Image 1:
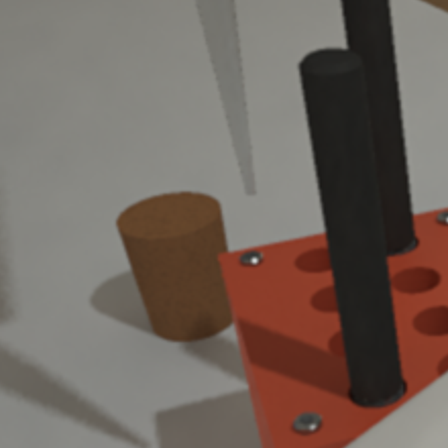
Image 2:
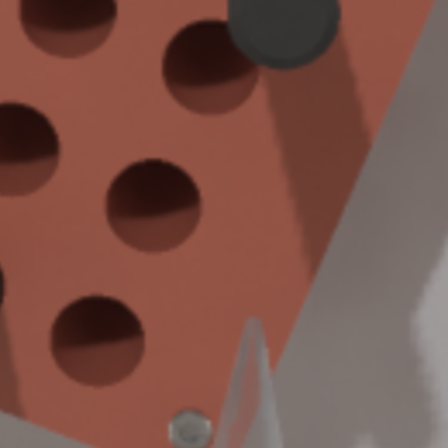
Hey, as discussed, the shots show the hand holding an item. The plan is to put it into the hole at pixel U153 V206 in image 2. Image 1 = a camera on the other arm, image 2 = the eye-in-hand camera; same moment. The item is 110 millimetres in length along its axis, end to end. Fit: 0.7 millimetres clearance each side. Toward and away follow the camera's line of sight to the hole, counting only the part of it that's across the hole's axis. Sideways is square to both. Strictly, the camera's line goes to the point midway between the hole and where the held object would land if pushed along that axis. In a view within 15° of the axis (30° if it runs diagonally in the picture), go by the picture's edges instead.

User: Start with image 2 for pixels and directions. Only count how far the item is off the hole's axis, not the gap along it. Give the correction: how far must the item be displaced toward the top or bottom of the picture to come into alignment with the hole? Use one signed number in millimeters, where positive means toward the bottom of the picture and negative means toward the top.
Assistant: -5.4 mm
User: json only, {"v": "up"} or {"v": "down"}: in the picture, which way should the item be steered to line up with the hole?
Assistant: {"v": "up"}
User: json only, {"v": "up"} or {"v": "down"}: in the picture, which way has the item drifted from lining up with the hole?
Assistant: {"v": "down"}
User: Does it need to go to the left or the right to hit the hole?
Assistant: left
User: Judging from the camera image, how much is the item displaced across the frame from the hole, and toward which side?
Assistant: 9.5 mm toward the right
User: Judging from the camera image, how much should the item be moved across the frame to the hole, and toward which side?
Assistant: 9.5 mm toward the left
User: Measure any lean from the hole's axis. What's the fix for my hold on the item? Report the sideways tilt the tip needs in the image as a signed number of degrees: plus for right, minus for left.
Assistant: -2°
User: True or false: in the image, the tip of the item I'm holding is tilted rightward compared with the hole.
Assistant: True
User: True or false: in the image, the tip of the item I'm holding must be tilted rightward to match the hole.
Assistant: False
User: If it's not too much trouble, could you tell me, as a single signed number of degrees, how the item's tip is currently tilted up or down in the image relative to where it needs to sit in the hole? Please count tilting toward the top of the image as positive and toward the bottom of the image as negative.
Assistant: +2°
